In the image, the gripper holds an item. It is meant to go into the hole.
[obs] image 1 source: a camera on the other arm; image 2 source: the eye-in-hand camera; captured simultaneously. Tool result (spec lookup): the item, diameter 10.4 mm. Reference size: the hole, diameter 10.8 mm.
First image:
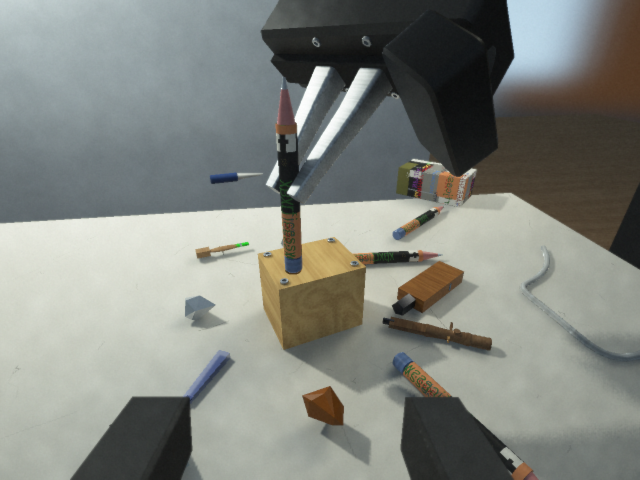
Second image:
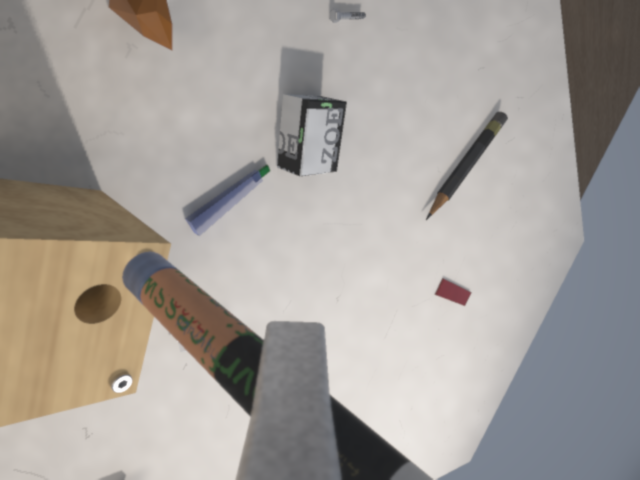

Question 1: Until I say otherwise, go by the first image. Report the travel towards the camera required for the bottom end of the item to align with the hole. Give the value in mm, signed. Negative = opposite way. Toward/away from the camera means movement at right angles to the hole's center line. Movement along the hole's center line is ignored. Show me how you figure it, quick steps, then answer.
The first image: leading end at (293,269), hole at (293,270)
The second image: leading end at (143,270), hole at (98,304)
Let g be the gap along the axis, d the offset away from the first image's camera, and s the offset to the right in the first image
s ≈ 0.2 mm
In the first image it looks 0.5 mm out along the axis: 0.84 g + 0.55 d = 0.5
In the second image it looks 11.5 mm across the axis (right is positive): -0.85 d - 0.53 s = 11.5
Solving: g = 9.5 mm, d = -13.7 mm
Final answer: -13.7
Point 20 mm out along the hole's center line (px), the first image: (292,242)
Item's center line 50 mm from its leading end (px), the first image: (289,189)
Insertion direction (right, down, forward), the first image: [0.01, 0.87, 0.49]
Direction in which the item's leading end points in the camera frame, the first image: [0.01, 0.87, 0.49]
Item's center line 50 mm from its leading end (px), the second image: (284,400)
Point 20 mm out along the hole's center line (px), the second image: (133,346)
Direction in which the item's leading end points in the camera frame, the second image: [-0.70, -0.36, 0.61]
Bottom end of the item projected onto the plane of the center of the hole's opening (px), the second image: (126,254)
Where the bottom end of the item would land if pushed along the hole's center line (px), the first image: (294,282)
